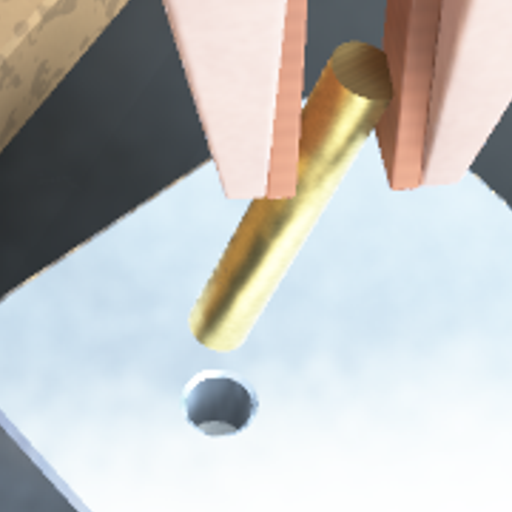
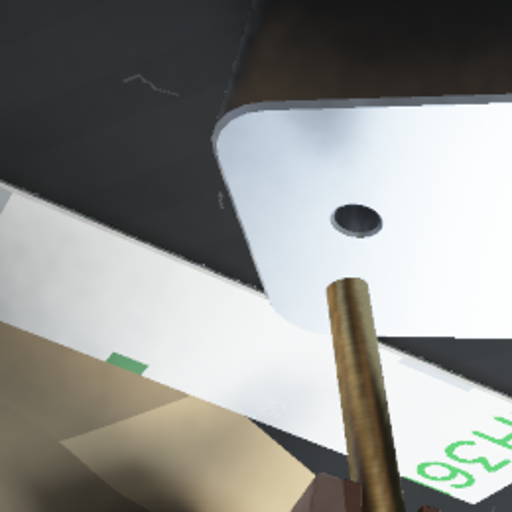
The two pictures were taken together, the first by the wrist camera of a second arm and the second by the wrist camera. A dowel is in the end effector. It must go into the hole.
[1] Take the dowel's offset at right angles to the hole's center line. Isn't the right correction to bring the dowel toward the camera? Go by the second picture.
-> No
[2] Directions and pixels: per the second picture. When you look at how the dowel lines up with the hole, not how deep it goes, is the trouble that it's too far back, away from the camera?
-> No
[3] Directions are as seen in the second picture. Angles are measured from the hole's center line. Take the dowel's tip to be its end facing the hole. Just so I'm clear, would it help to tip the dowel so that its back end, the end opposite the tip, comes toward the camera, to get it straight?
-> Yes
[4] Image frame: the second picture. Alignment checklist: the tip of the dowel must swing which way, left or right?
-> right
